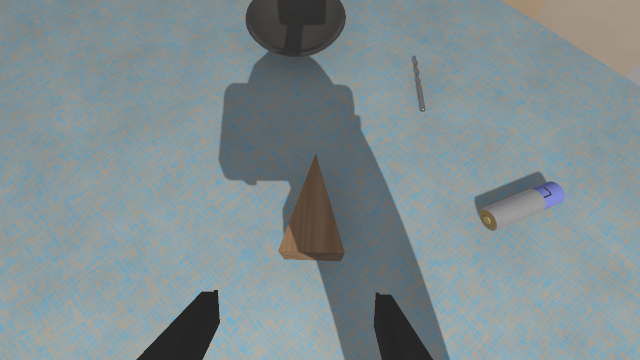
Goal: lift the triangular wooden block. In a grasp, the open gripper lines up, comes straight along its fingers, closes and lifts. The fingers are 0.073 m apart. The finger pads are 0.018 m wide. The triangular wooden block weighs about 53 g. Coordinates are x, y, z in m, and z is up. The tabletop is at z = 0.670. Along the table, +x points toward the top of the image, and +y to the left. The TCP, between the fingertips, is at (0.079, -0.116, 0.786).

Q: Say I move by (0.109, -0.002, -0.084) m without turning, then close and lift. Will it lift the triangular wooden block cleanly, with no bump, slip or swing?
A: Yes

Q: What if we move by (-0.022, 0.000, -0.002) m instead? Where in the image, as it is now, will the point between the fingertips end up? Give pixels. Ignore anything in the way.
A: (295, 359)

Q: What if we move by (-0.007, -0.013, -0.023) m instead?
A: (324, 321)

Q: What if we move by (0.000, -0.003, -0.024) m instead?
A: (306, 307)

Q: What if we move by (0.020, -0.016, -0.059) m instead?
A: (326, 274)

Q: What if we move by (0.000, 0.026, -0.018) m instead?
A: (250, 307)

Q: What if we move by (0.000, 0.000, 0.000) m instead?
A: (295, 307)

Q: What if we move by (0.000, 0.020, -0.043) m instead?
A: (268, 307)
